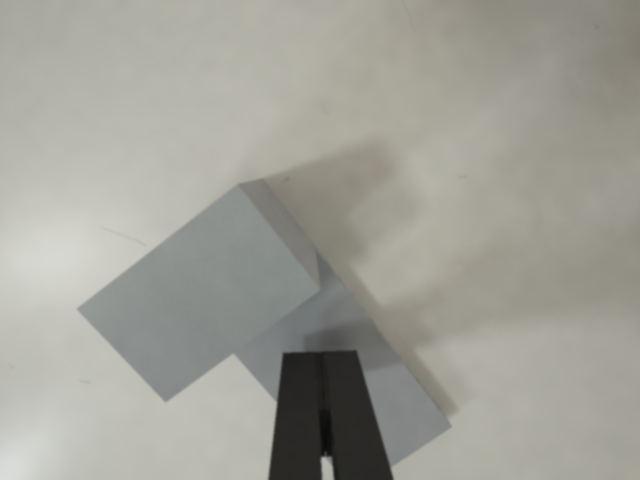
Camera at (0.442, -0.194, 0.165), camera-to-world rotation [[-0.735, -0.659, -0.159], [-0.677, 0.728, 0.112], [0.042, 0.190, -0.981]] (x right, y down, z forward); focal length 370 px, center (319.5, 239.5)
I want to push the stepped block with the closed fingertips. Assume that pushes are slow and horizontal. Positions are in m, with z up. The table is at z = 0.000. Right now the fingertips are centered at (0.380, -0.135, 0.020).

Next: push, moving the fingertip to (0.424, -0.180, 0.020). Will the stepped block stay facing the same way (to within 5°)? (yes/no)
no

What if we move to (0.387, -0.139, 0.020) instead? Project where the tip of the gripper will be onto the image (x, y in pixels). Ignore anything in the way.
(313, 353)

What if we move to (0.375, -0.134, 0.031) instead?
(328, 394)

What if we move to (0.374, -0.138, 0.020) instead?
(333, 374)
